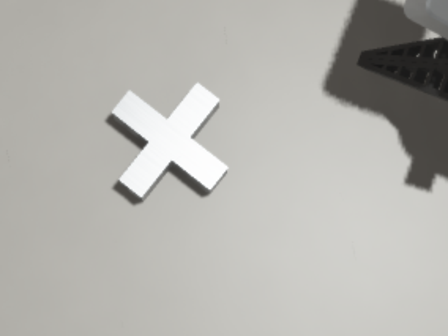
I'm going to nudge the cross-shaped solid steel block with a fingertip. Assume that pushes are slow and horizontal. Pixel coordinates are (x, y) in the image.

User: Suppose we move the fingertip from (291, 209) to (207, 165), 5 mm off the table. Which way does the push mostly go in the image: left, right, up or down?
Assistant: left

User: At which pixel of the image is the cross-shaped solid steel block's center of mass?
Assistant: (169, 143)

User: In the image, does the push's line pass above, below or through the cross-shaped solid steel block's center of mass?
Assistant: Through it

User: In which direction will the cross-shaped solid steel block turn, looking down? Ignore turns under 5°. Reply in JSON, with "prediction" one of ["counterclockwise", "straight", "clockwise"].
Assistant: {"prediction": "straight"}
